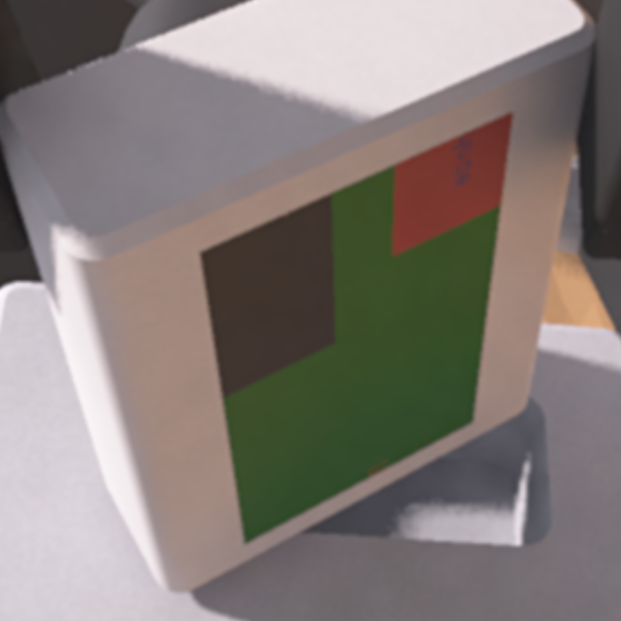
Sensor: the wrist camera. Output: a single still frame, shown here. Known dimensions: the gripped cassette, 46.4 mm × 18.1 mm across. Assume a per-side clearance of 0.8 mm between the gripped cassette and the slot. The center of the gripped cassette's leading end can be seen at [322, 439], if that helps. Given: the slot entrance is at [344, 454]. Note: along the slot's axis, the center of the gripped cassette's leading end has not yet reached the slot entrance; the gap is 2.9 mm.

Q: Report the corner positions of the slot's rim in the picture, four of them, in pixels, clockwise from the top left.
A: [142, 364], [543, 393], [554, 547], [122, 522]
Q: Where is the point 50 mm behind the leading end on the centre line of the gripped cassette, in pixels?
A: [309, 153]
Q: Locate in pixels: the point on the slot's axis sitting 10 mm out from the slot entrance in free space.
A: [355, 411]
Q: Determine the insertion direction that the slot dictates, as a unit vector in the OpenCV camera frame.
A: [-0.16, 0.60, 0.79]
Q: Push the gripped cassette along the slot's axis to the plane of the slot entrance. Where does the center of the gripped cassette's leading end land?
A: [319, 451]
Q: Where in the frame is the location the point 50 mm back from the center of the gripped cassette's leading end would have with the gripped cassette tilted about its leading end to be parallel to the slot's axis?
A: [382, 161]
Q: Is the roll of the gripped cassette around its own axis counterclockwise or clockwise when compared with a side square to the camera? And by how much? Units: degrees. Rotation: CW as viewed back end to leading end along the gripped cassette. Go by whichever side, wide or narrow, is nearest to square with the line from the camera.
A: Counterclockwise, 27°
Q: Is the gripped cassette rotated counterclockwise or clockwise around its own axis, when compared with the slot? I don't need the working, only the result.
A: Counterclockwise
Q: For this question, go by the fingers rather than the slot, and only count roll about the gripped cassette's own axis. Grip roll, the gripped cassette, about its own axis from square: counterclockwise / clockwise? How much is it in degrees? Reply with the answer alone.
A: Counterclockwise, 31°
